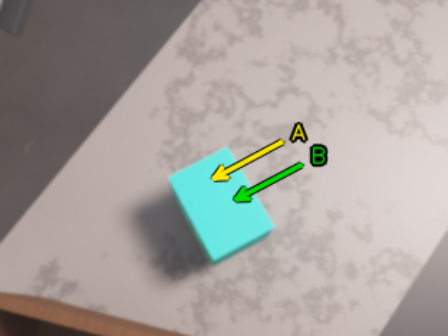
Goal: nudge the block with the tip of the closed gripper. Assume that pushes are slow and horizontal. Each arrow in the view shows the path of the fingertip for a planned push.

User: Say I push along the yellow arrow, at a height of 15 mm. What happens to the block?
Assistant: It slides, and turns counterclockwise by about 35° (seen from above).
